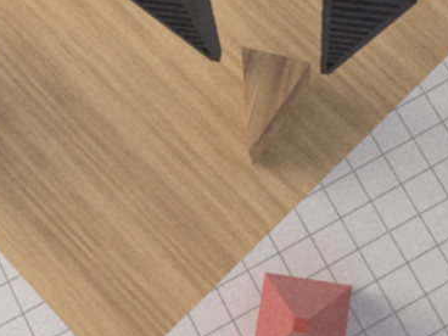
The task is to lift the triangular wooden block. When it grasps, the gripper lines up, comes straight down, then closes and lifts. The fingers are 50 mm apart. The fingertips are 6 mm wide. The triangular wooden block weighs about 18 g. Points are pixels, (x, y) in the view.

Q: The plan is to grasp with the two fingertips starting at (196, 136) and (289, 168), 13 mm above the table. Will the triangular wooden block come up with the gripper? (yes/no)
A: yes
